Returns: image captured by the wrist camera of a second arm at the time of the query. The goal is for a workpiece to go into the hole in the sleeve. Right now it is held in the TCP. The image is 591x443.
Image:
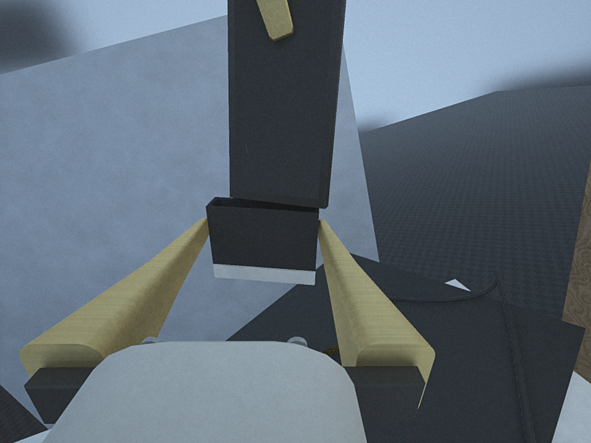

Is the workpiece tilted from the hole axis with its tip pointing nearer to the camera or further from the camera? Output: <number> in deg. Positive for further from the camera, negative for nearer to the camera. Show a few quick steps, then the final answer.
If it were straight, the workpiece would be seen about 68° from end-on
It's seen about 78° from end-on
Its rear end leans 78 - 68 = 10° further from the camera, so its tip points nearer to the camera
So: -10

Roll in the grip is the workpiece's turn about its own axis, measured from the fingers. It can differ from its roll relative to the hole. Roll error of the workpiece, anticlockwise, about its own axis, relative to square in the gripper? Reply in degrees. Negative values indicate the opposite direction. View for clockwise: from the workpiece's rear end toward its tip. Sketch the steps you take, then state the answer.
Across its tip, its midline runs from (232, 195) to (327, 207)
Square in the fingers, that would run from (228, 197) to (328, 205)
So it's rolled about 12° clockwise
So: -12

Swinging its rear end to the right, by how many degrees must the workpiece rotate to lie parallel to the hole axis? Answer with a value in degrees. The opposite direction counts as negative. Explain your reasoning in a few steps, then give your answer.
Tip at (277, 201)
50 mm back along its center line: (280, 111)
If it were straight, that would be at (276, 111)
The difference has a component of 4.5 px to the right
At about 1.88 px/mm, that's 4.5 / 1.88 = 2.4 mm
Its rear end leans asin(2.4 / 50) = 3° that way, so its tip points to the left
So: -3

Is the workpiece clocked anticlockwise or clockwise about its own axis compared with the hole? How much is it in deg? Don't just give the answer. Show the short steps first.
Across its tip, its midline runs from (232, 195) to (327, 207)
Matched to the hole, that would run from (228, 197) to (328, 205)
So it's rolled about 12° clockwise
So: clockwise, 12°

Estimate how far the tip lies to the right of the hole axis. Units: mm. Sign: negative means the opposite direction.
+8.0

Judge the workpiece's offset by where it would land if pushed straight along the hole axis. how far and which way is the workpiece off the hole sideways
8.0 mm right

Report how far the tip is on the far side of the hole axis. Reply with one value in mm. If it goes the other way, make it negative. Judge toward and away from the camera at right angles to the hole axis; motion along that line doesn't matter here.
-3.1

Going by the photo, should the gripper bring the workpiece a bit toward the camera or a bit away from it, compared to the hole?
A bit away from the camera, 3.1 mm.
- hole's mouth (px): (264, 204)
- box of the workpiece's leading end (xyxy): [228, 194, 328, 209]
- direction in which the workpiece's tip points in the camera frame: [-0.05, 0.96, 0.28]
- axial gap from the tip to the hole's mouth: 3.1 mm
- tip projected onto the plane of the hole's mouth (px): (277, 206)
